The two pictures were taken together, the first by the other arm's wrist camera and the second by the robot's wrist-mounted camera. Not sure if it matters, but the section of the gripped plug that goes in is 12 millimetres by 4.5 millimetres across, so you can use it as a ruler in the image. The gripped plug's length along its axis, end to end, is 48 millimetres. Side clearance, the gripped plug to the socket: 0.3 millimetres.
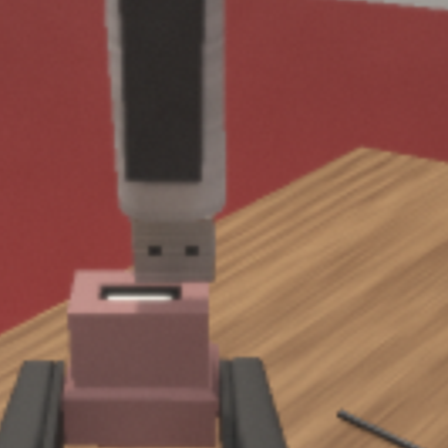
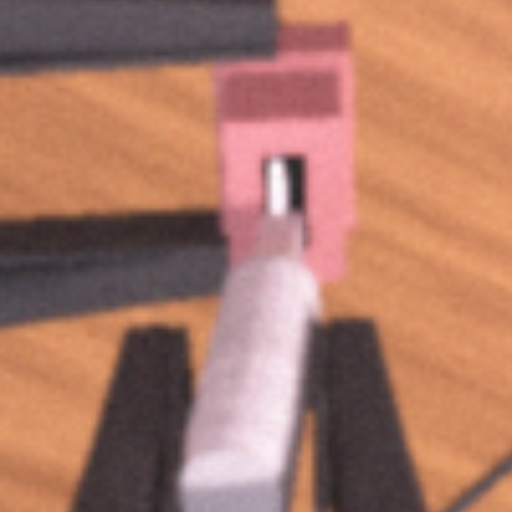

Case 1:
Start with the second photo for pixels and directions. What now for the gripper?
Swing the gripped plug's tail end 6.1° to the right, pivoting on its tip. Move the gripped plug 5 mm toward the viewer. Then push it straight in.
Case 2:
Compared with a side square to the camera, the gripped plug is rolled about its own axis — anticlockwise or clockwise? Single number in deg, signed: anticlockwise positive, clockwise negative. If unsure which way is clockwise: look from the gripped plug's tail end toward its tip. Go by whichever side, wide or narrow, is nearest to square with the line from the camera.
12.3
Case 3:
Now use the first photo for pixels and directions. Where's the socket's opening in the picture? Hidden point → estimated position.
x=140, y=291
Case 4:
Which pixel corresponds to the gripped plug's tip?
x=175, y=275
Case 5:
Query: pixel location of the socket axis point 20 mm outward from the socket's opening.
x=136, y=168
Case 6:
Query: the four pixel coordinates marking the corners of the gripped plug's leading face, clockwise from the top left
x=135, y=267, x=215, y=266, x=215, y=283, x=134, y=283
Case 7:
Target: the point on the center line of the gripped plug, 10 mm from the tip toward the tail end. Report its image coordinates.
x=172, y=217
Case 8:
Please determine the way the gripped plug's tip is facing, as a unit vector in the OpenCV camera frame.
[0.05, 0.78, 0.62]
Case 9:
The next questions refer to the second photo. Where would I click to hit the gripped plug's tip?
x=284, y=257
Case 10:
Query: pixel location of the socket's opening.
x=285, y=203
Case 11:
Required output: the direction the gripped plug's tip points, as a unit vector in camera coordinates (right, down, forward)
[0.14, -0.56, 0.81]
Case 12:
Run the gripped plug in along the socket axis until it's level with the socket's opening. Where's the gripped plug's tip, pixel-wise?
x=284, y=244
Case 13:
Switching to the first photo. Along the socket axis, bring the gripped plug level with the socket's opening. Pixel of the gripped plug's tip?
x=175, y=293
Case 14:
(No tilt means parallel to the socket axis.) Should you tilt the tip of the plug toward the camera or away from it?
toward
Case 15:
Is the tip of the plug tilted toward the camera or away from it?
away
